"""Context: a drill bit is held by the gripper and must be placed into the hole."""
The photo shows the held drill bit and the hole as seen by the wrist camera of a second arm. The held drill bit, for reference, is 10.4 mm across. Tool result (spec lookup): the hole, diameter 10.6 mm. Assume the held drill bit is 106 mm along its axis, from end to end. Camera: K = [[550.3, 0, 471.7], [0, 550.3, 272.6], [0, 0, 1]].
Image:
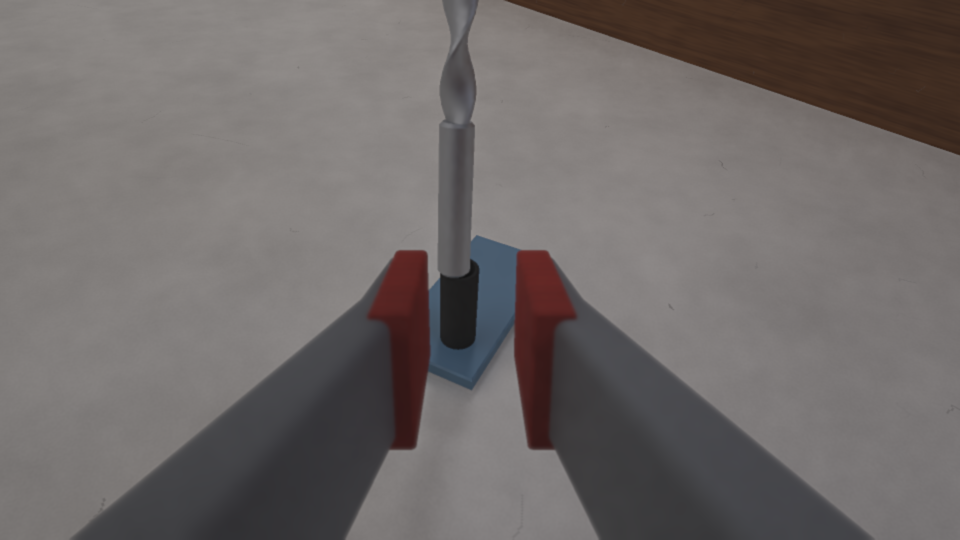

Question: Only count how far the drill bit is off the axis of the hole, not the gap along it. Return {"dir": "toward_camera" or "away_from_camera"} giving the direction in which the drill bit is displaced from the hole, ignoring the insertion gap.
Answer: {"dir": "toward_camera"}

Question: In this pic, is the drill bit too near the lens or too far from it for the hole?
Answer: Too near

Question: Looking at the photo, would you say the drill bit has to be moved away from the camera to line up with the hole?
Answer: Yes

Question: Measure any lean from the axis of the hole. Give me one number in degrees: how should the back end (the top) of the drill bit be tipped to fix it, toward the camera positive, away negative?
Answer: +15°

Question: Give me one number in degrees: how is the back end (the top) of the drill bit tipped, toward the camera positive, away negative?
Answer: -15°

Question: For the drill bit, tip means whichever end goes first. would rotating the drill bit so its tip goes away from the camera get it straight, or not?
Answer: yes

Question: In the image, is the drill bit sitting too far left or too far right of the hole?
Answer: Left
